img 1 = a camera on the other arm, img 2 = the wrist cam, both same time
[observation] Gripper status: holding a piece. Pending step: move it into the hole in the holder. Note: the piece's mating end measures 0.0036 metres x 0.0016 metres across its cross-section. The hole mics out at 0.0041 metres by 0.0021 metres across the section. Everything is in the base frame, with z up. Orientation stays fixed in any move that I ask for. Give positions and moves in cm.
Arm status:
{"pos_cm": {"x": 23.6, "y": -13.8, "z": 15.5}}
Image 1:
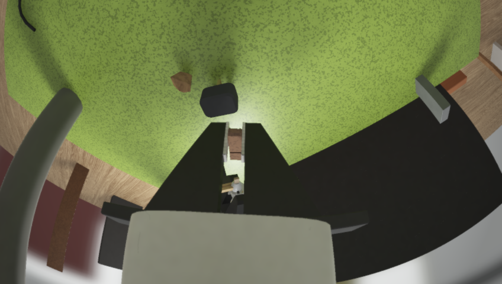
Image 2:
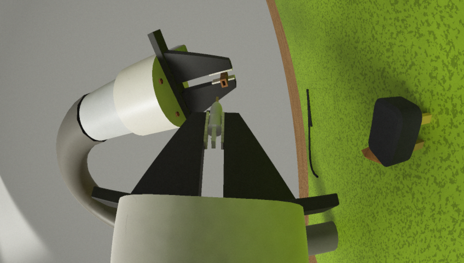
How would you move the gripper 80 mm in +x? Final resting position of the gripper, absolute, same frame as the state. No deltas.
{"x": 31.6, "y": -13.8, "z": 15.5}
